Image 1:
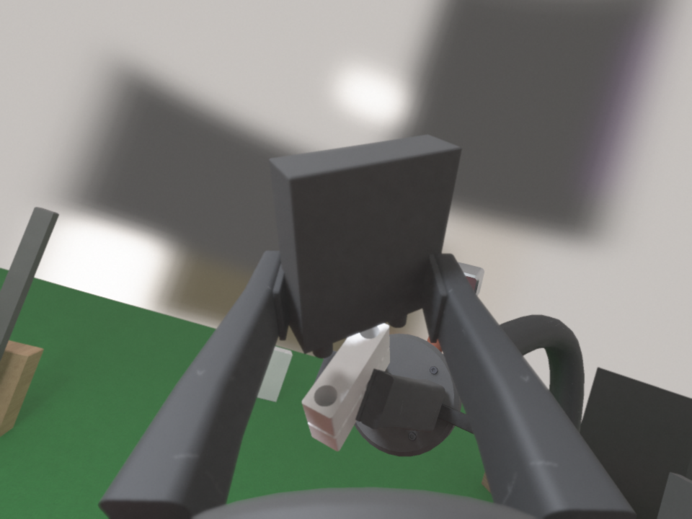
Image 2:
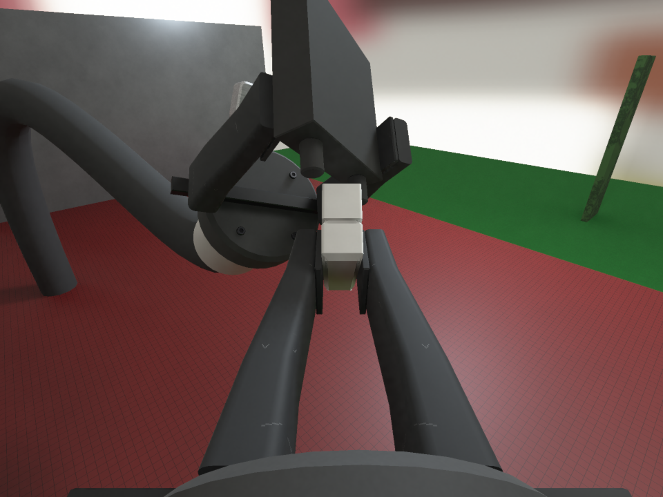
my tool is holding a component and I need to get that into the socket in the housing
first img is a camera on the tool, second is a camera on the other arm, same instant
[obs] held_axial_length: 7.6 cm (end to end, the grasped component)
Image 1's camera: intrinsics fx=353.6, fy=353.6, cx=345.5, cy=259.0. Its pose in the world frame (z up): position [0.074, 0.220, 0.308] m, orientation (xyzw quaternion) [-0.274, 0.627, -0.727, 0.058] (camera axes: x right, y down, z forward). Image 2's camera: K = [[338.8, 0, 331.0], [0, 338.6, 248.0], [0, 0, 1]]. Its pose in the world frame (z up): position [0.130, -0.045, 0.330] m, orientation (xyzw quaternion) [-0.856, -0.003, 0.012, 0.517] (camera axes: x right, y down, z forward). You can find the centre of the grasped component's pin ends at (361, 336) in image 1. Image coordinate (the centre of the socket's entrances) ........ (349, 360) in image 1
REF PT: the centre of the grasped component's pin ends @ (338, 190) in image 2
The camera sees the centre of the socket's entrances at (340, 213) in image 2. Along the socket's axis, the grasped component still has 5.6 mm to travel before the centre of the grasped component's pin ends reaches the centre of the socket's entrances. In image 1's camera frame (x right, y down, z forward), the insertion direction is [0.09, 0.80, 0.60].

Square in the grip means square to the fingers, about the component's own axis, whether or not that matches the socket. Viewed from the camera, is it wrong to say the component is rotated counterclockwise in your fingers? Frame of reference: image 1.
No

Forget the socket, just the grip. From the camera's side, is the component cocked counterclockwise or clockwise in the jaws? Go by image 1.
counterclockwise

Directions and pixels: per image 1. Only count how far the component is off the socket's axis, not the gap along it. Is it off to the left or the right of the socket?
right

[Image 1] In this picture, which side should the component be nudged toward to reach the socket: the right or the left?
It should be nudged toward the left.

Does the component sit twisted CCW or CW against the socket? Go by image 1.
It sits twisted 32° CW.

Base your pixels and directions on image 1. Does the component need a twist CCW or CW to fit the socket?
It needs a 32° twist CCW.

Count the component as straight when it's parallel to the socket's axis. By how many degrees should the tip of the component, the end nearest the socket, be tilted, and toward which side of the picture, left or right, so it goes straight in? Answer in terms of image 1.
6° to the right

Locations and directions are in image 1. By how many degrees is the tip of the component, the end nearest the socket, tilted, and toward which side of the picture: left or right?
6° to the left

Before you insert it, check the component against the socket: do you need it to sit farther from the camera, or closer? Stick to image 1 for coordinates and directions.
Closer

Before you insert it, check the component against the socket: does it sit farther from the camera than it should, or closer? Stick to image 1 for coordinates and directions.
Farther

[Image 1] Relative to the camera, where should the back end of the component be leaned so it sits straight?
Toward the camera

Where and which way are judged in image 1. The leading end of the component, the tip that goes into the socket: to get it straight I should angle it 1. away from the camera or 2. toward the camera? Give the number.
1
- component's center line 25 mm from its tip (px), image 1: (363, 289)
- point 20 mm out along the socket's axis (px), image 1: (344, 327)
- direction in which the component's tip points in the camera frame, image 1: [-0.01, 0.82, 0.57]
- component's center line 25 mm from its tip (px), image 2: (334, 133)
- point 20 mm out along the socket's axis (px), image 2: (339, 171)
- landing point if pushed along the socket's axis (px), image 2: (338, 203)
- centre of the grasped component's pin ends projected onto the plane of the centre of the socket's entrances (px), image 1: (362, 344)
